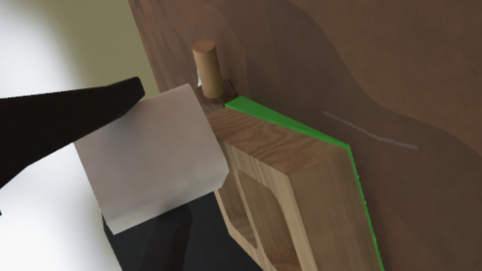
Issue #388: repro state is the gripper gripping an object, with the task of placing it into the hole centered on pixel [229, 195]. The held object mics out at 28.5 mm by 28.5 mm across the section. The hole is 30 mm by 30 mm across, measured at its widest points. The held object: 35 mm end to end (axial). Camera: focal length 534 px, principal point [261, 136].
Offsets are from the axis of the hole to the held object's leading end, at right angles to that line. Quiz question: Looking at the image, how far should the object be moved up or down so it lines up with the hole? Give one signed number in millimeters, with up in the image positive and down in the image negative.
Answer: -19 mm
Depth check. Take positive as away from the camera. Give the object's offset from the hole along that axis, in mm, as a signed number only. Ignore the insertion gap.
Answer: -6
